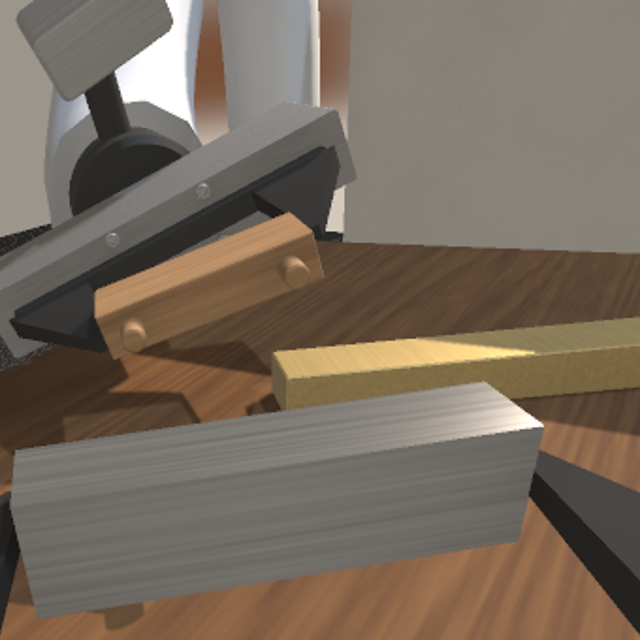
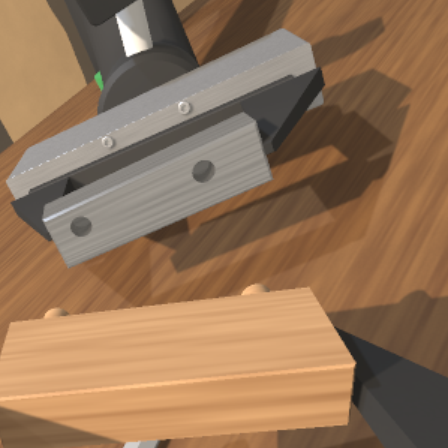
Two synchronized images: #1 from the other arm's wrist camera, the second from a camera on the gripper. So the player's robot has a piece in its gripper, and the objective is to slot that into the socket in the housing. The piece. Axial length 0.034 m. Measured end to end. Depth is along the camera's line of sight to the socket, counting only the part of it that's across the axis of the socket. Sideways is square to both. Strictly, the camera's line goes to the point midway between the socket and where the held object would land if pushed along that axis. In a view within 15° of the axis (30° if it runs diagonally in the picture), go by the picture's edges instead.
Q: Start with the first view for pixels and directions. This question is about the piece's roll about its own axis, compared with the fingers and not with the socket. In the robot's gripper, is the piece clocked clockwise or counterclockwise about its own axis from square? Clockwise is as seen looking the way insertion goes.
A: counterclockwise
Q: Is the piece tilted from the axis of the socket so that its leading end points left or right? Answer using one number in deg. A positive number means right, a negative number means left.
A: -3
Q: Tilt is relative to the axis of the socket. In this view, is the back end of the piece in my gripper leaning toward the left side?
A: No
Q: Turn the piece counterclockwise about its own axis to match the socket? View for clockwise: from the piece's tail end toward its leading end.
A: yes
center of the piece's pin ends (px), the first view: (214, 310)
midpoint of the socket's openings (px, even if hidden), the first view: (280, 450)
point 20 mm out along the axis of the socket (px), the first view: (249, 397)
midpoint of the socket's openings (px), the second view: (140, 199)
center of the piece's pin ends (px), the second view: (154, 307)
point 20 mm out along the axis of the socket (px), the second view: (147, 221)
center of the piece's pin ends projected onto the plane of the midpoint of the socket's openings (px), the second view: (129, 204)
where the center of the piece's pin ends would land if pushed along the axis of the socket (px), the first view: (304, 446)
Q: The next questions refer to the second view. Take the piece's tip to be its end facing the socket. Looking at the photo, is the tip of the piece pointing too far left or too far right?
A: It's pointing too far right.
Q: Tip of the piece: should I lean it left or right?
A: Left.
